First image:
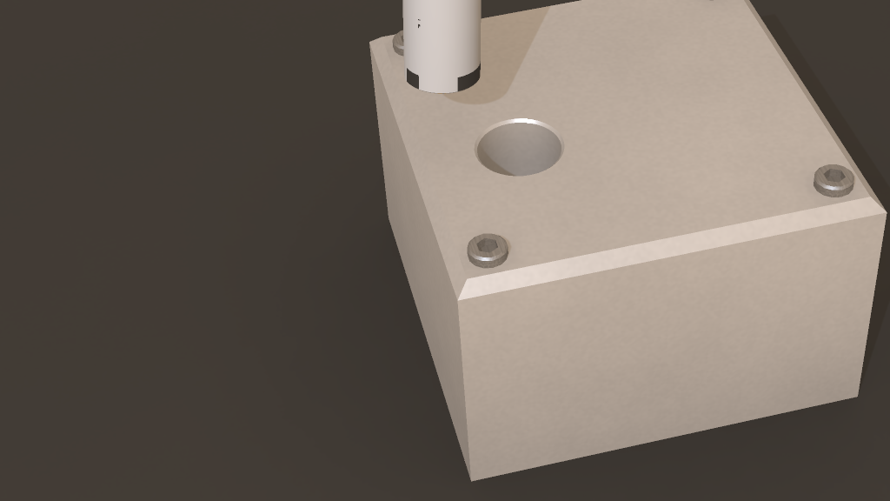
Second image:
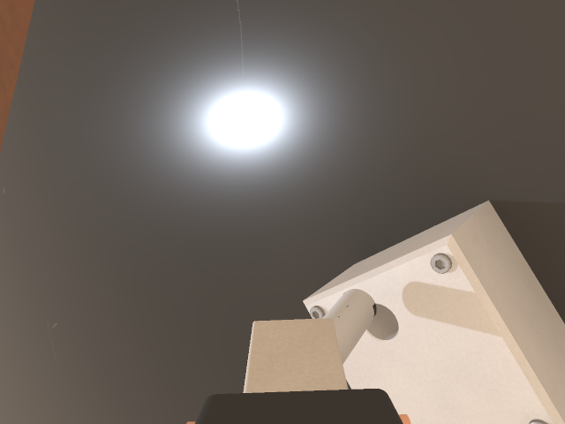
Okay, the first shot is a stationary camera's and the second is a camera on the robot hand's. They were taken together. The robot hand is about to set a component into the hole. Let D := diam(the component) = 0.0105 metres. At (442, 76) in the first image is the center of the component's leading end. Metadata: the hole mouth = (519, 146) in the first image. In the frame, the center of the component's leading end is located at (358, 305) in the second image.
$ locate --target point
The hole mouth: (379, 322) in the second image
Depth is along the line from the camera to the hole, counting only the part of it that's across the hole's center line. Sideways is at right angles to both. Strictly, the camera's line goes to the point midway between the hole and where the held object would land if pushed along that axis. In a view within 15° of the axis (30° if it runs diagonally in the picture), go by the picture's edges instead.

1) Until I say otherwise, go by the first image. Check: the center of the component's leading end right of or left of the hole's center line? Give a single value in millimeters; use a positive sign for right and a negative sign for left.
-10.1
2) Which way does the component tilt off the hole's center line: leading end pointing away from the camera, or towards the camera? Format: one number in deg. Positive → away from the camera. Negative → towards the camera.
-8
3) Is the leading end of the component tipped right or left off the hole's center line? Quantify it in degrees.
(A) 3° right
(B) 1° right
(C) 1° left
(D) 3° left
D
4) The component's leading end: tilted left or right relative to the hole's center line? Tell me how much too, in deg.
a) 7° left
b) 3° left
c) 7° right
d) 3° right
b
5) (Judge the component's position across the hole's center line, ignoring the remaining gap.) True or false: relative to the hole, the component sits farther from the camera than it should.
True
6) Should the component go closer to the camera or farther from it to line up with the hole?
Closer
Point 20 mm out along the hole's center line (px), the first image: (514, 30)
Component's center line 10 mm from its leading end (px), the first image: (441, 11)
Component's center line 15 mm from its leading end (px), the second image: (338, 332)
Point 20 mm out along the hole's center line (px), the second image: (346, 355)
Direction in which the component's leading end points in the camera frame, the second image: [0.49, -0.28, 0.83]
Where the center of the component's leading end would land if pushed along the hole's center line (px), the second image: (376, 290)
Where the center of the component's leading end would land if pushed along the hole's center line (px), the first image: (446, 137)
